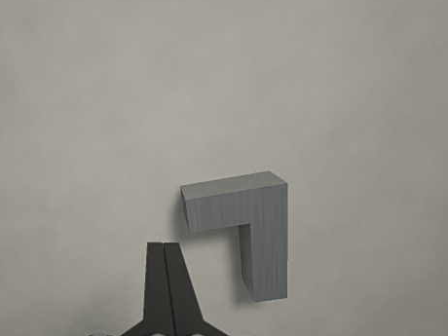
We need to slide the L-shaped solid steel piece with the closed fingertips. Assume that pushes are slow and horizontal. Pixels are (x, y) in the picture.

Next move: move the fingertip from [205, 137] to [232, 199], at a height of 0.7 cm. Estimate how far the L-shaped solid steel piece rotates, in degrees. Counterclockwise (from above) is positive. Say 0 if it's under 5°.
0
